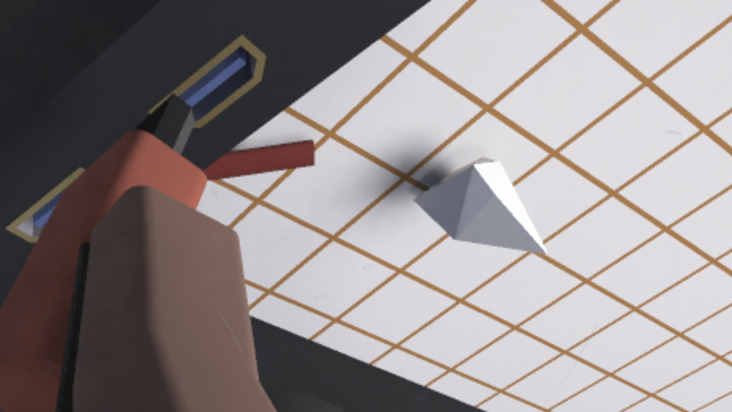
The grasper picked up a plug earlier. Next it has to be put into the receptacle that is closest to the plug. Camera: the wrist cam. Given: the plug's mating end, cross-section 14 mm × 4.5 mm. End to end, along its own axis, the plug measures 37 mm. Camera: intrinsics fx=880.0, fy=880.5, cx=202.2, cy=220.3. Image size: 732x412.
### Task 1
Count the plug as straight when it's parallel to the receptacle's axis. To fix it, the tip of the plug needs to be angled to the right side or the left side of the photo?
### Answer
It needs to be angled to the left side.

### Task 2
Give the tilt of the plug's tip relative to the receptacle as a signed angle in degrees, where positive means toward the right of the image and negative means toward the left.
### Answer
+24°

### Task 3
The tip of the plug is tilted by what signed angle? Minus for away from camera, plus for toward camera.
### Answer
+5°

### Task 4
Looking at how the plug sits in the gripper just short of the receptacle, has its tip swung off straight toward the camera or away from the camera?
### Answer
Its tip has swung 5° toward the camera.

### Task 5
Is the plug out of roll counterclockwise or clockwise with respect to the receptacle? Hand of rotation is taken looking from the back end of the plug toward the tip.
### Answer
counterclockwise

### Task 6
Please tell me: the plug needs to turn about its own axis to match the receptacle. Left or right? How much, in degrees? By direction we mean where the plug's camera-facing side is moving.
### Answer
right, 12°

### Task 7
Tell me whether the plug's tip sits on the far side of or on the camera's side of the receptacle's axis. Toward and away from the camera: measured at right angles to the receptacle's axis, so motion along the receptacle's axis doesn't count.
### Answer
camera's side

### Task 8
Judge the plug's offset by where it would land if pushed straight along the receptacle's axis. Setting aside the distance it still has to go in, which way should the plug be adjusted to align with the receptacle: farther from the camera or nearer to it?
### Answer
Farther
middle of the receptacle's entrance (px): x=212, y=89
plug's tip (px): x=159, y=129
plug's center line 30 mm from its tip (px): x=60, y=336
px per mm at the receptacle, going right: 7.6
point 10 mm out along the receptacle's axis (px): x=220, y=139

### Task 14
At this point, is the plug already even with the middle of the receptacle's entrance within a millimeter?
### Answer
no
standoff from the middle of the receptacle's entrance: 10 mm
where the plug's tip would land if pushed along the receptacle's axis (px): x=154, y=78
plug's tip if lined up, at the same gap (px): x=220, y=140
